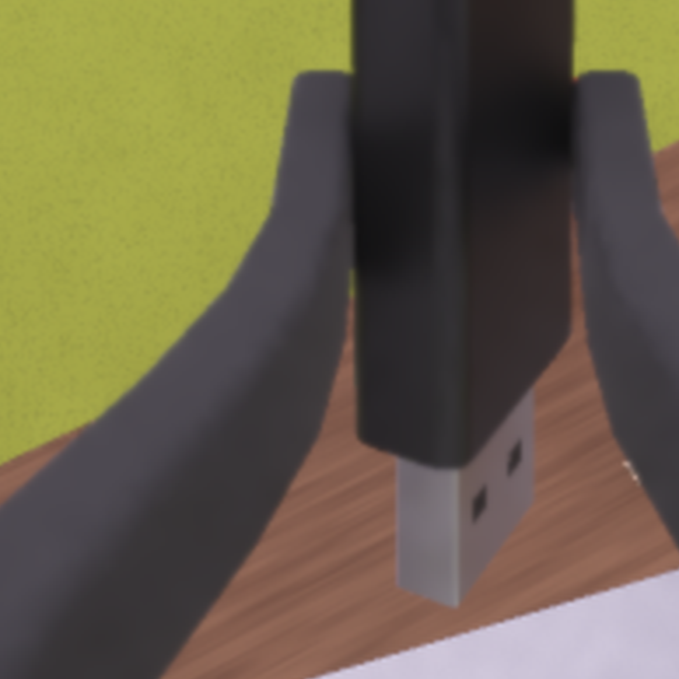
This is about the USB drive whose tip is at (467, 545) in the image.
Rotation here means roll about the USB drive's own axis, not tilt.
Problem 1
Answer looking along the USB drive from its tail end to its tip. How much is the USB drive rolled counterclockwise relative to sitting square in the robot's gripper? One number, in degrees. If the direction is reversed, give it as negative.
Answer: -27.4
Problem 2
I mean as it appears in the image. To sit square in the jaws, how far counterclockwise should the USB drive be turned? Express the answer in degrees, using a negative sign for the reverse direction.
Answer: +27.4
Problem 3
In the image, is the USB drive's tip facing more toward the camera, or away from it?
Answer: Away
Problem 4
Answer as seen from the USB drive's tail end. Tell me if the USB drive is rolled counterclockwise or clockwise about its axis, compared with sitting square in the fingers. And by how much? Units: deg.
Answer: 27.4° clockwise
